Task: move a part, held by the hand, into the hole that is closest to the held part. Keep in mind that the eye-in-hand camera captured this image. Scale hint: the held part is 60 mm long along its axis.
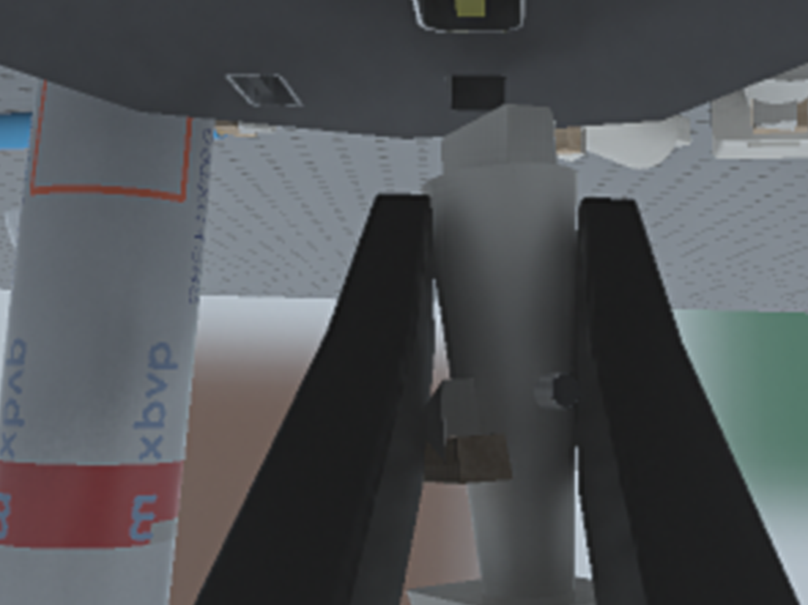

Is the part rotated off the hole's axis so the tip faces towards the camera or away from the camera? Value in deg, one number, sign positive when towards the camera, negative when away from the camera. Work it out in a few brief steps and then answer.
If it were straight, the part would be seen about 77° from end-on
It's seen about 75° from end-on
Its rear end leans 77 - 75 = 2° towards the camera, so its tip points away from the camera
Answer: -2
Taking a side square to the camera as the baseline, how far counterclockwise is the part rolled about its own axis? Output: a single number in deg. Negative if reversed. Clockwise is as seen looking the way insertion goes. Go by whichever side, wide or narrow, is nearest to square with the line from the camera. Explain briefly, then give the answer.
Across its tip, its midline runs from [471, 122] to [516, 125]
Square to the camera, that would run from [468, 125] to [519, 121]
So it's rolled about 31° clockwise
Answer: -31
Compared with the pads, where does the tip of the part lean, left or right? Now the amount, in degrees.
left, 5 degrees
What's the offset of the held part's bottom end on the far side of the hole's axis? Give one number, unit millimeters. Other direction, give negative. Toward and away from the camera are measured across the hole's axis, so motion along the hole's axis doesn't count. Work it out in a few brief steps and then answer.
Tip at [494, 123], hole at [476, 94]
Gap along the axis ≈ 4.6 mm
Pushed straight in, it lands at [495, 80]
Its miss has a component of 14.5 px towards the camera
Scale that way ≈ 2.42 px/mm
Offset = 14.5 / 2.42 = 6.0 mm
Answer: -6.0
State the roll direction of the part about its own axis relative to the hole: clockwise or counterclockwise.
clockwise
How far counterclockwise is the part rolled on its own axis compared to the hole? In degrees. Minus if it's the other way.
-30
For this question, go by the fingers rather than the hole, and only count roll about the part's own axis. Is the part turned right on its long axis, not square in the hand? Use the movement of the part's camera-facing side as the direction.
yes
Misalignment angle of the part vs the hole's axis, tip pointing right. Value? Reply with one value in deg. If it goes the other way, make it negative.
-5
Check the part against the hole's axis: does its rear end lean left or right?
right
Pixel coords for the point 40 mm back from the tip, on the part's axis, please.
[525, 542]
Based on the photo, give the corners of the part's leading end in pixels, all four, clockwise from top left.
[441, 138], [506, 103], [551, 107], [483, 141]
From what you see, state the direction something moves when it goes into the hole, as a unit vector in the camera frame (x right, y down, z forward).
[0.03, -0.97, 0.25]
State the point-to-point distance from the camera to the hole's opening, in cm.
12.1 cm
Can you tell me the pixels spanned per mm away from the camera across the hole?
2.3
